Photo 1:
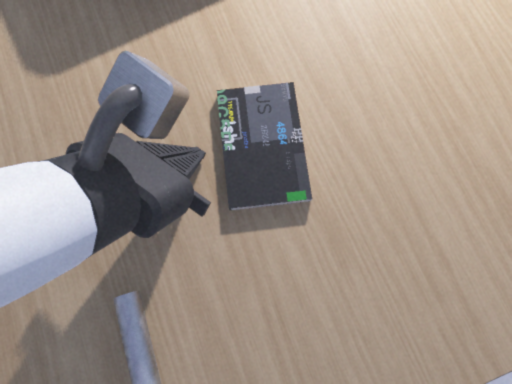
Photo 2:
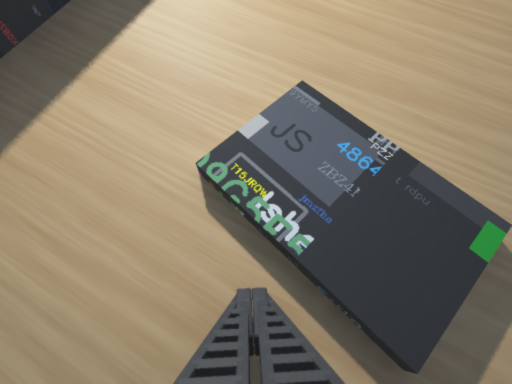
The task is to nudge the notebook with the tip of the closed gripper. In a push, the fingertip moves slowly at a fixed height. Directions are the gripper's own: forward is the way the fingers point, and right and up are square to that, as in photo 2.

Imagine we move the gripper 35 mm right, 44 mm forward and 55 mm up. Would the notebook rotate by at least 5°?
Yes
